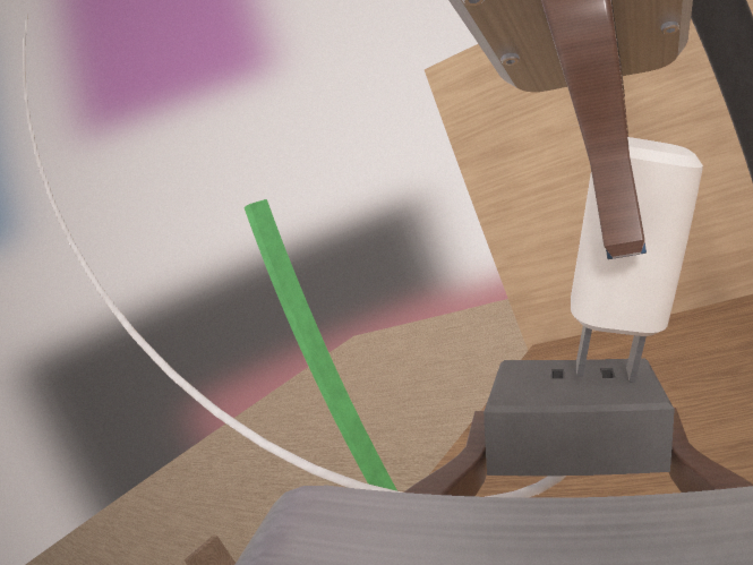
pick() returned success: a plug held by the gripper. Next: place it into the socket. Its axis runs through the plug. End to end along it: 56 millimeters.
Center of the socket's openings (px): [582, 373]
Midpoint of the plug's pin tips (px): [604, 373]
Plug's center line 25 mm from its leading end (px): [624, 279]
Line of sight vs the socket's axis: 72°
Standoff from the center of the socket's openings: 1.8 mm
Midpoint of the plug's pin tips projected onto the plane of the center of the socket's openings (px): [604, 380]
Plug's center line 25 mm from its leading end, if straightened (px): [605, 271]
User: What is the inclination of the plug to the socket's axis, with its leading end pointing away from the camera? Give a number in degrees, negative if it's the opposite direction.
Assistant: 14
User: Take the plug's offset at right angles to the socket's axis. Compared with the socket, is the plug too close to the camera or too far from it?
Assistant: Too close
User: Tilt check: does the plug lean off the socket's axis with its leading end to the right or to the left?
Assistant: Left
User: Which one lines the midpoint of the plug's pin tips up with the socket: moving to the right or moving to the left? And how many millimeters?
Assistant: 5.5 mm left
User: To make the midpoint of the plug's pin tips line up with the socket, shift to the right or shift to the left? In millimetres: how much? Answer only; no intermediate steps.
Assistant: 5.5 mm left
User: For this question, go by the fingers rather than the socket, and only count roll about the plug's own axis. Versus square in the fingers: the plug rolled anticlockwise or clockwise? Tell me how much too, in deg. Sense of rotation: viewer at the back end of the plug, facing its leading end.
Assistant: 13° anticlockwise
